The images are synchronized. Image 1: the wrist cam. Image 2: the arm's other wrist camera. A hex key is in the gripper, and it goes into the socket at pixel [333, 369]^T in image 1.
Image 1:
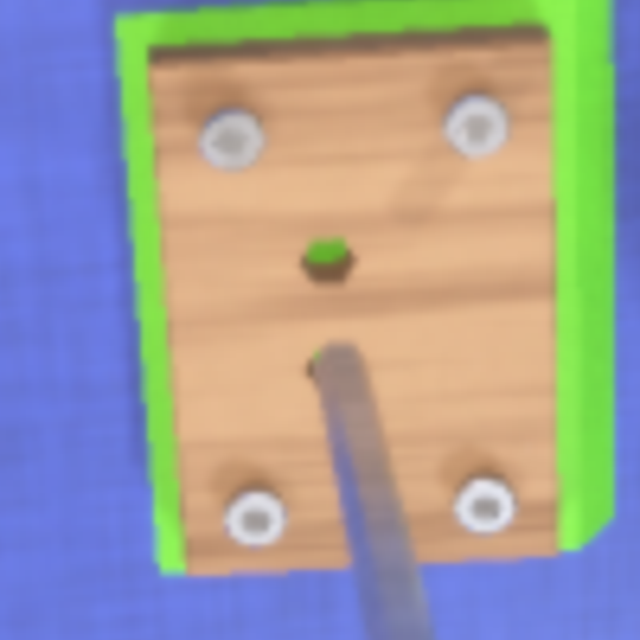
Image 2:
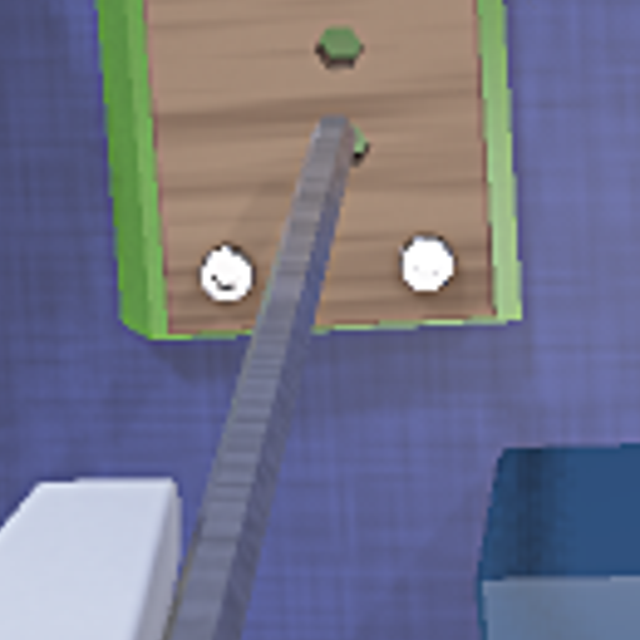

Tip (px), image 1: (339, 362)
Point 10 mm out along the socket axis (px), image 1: (341, 440)
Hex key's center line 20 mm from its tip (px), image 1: (372, 509)
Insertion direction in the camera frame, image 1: [-0.01, -0.32, 0.95]
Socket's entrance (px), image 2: (339, 48)
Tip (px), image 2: (334, 133)
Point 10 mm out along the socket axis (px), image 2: (331, 84)
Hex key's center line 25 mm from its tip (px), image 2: (297, 272)
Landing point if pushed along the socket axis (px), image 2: (340, 103)
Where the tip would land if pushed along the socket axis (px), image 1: (333, 310)
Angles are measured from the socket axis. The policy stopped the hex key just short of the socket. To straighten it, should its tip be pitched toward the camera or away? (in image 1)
Its tip should be pitched toward the camera.
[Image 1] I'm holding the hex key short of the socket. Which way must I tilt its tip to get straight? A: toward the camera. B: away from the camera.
A
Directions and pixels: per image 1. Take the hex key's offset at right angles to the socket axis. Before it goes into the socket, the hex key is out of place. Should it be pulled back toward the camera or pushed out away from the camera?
Pushed out
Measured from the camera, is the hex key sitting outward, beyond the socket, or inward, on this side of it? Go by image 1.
Inward
